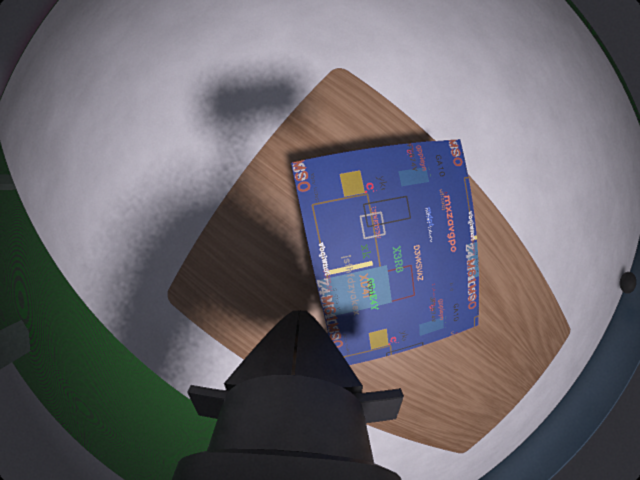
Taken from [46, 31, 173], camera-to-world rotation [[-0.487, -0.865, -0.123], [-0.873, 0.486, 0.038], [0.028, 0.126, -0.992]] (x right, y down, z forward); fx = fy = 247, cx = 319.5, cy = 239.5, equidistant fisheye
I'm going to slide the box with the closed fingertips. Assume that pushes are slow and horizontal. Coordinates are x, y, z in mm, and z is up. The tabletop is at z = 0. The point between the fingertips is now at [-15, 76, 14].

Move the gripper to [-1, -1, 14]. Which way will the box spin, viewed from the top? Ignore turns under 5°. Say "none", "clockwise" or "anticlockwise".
none
